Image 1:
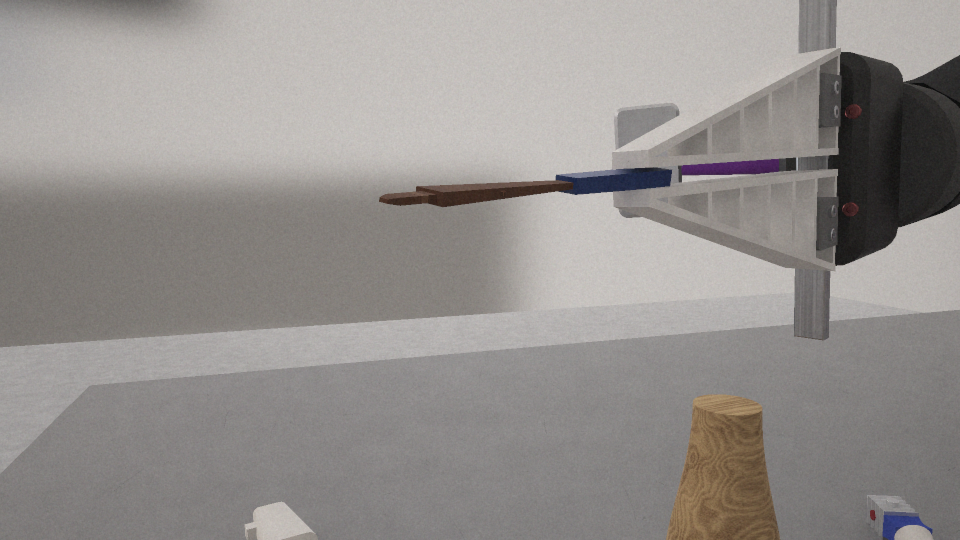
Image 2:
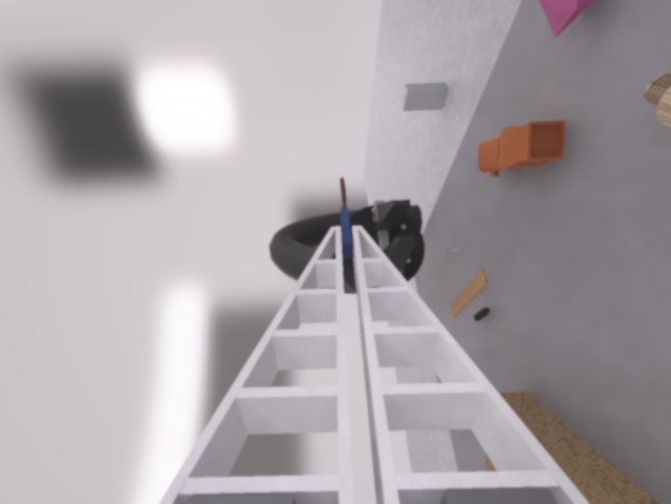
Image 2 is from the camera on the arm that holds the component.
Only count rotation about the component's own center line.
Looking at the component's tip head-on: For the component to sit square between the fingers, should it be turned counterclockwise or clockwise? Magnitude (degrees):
counterclockwise, 9°
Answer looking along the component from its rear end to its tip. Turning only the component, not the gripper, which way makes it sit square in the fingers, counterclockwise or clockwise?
clockwise
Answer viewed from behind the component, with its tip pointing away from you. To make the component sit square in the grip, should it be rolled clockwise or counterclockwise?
clockwise
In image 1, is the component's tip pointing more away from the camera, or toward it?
toward
